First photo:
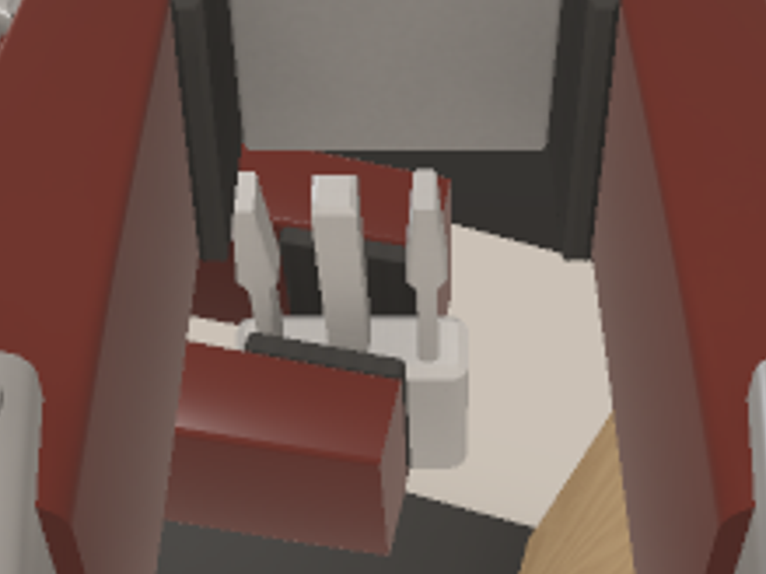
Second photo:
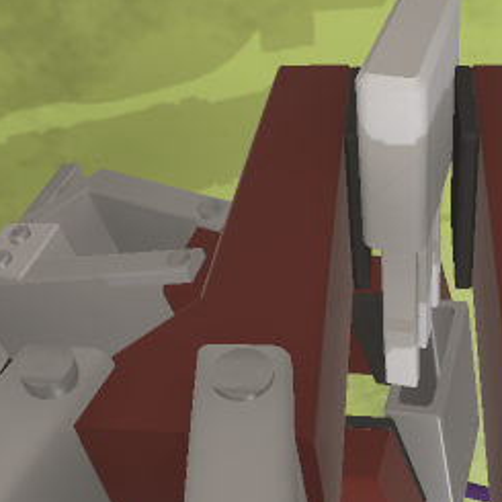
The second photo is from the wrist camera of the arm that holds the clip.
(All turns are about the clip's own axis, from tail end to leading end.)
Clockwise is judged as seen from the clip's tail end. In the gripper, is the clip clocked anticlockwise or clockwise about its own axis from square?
clockwise
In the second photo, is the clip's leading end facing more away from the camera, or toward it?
away
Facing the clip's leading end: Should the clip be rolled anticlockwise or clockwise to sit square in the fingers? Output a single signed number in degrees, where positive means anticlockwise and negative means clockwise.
-12
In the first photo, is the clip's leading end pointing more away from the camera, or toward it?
toward
